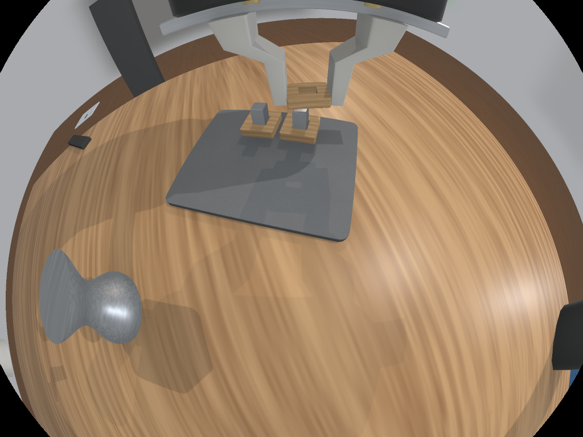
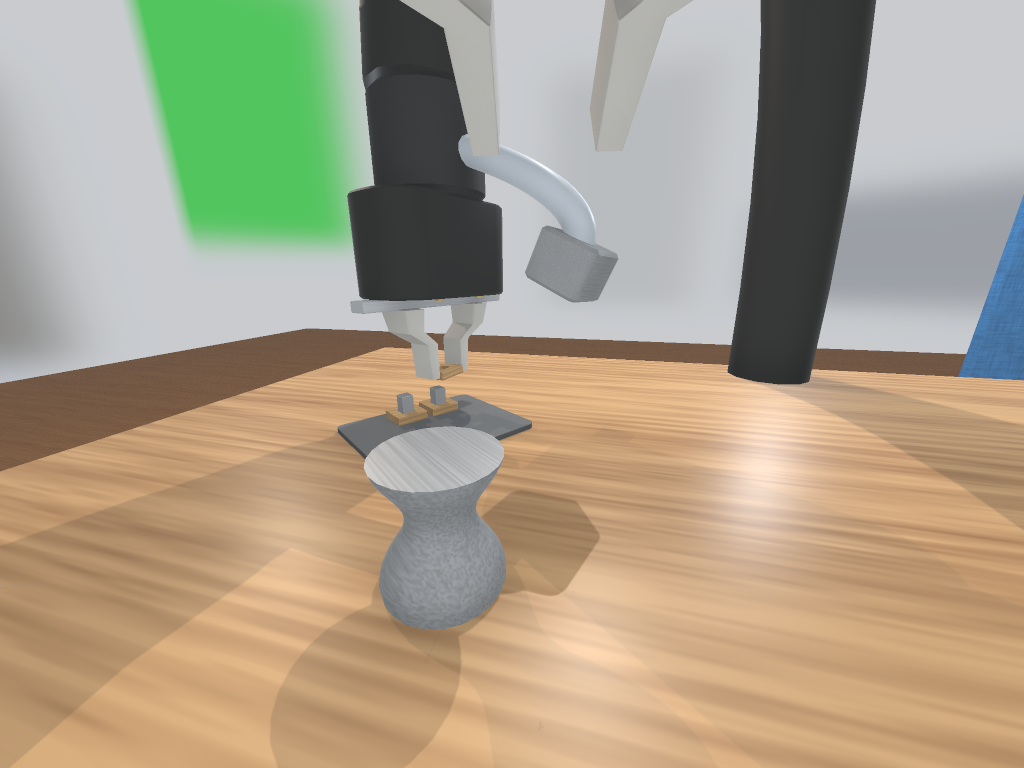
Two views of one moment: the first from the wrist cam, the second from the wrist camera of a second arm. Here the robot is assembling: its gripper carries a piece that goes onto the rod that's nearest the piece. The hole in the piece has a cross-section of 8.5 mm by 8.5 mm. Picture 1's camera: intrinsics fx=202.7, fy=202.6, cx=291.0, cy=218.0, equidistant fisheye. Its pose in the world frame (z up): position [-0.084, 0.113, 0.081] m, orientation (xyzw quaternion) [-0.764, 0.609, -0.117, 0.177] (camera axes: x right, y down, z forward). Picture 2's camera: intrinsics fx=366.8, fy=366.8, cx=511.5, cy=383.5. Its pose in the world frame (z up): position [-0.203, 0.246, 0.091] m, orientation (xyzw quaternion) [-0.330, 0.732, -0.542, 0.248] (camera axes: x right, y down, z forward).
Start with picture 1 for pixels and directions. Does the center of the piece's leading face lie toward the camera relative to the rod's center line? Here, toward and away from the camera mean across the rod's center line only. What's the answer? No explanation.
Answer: yes

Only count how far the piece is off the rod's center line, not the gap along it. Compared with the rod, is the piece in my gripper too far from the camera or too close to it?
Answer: It's too close to the camera.

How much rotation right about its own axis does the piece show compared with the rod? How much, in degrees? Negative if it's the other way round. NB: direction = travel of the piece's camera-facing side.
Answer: 13

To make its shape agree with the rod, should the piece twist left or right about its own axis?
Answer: left

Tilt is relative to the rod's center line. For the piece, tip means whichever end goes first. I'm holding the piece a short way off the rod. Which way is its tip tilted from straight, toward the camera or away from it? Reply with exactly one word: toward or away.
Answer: toward

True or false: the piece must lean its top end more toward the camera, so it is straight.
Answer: True

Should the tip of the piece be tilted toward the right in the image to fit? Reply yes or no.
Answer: no

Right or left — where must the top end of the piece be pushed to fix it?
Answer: It must be pushed to the right.
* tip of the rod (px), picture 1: (300, 109)
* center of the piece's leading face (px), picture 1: (308, 99)
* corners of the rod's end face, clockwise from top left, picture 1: (295, 105), (307, 106), (305, 113), (293, 111)
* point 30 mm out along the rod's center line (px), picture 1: (300, 55)
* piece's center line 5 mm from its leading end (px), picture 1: (307, 90)
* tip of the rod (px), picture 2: (437, 387)
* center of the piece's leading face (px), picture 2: (443, 375)
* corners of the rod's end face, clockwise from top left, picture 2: (430, 387), (439, 385), (444, 387), (435, 389)
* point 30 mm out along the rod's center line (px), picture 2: (434, 342)
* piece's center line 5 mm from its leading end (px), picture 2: (442, 367)
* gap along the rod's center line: 7.8 mm
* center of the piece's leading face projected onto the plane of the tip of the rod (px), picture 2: (444, 386)
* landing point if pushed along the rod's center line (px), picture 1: (307, 111)

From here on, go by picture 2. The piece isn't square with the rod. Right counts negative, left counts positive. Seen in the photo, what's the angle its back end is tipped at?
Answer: 6°
